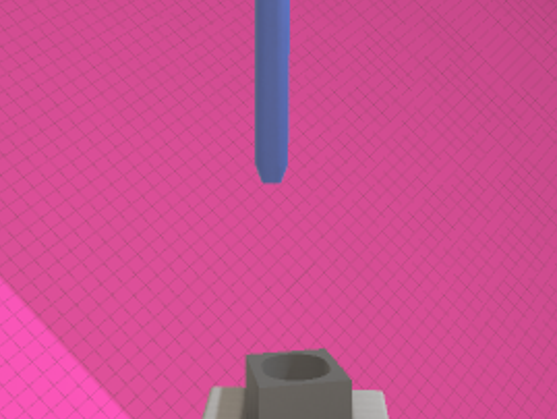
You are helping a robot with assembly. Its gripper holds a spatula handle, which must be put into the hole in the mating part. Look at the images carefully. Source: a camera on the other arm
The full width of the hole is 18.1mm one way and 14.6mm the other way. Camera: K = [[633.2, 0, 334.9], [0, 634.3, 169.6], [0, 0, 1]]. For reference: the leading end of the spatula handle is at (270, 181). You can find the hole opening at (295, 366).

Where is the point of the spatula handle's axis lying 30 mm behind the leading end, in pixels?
(272, 42)
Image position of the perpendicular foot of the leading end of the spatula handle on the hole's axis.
(295, 182)
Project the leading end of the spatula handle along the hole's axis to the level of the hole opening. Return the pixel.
(270, 363)
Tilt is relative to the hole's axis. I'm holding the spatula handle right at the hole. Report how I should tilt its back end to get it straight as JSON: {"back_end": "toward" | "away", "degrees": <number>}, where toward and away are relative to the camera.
{"back_end": "away", "degrees": 7}
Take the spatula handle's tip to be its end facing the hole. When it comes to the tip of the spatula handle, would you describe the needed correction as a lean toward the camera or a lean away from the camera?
Toward
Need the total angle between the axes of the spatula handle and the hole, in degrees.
7°
